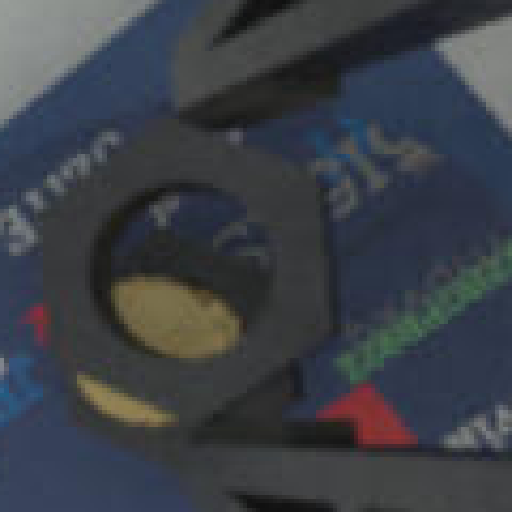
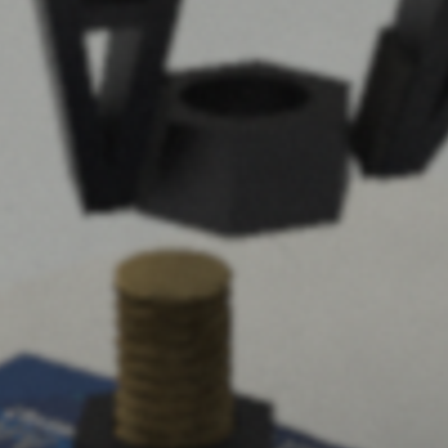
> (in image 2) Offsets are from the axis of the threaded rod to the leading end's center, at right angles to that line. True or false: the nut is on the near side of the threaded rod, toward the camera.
True
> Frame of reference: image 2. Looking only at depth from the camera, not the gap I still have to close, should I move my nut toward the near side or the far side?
Toward the far side.
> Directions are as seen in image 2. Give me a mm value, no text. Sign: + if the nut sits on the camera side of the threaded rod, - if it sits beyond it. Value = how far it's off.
3.2
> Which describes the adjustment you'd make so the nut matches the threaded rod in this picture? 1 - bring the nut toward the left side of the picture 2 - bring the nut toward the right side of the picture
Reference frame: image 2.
1
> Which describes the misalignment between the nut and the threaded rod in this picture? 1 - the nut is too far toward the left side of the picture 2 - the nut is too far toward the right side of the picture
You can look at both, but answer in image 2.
2
